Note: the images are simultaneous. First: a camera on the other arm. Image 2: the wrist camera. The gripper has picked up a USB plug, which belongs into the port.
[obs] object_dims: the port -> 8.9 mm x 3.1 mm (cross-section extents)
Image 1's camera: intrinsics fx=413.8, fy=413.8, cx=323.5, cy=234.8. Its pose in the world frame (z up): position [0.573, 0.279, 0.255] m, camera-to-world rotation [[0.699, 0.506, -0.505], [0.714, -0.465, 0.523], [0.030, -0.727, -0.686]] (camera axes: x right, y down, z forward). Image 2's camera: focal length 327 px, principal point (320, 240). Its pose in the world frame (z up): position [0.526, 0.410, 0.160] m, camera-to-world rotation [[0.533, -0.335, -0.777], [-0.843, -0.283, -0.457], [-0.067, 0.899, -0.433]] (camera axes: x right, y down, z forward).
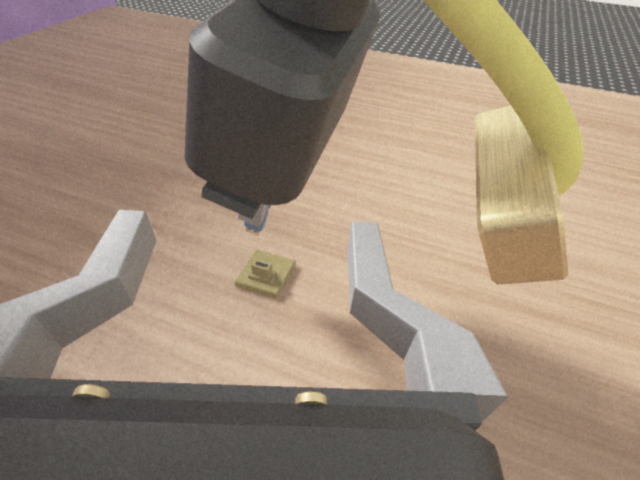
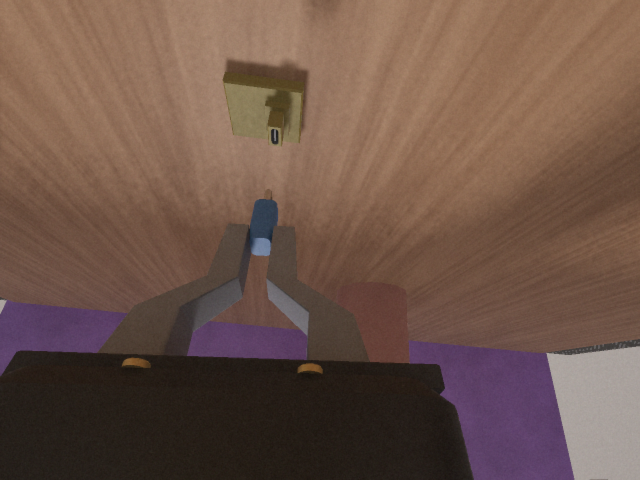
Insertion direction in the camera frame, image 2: [0.07, -0.90, 0.43]

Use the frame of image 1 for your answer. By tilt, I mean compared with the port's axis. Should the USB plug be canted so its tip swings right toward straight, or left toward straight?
Right

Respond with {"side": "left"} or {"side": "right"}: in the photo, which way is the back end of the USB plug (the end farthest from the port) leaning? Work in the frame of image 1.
{"side": "right"}
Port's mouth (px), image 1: (261, 264)

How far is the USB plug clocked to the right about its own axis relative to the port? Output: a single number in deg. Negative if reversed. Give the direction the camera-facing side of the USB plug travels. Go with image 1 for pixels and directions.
3.0
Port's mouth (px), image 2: (274, 136)
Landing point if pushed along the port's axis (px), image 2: (277, 142)
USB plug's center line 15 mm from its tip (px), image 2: (264, 225)
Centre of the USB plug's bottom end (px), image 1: (252, 232)
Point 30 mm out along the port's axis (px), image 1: (257, 228)
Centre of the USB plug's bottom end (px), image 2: (269, 197)
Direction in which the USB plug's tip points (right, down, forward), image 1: [-0.28, 0.61, 0.74]

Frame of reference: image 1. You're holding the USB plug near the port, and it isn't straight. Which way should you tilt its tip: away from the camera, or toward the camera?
toward

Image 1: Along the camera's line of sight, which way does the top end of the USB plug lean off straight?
Toward the camera
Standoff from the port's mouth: 26.8 mm
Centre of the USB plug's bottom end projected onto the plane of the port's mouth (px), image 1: (256, 264)
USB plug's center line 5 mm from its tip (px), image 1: (253, 227)
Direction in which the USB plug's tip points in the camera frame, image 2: [0.01, -0.75, 0.66]
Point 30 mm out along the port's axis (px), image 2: (264, 199)
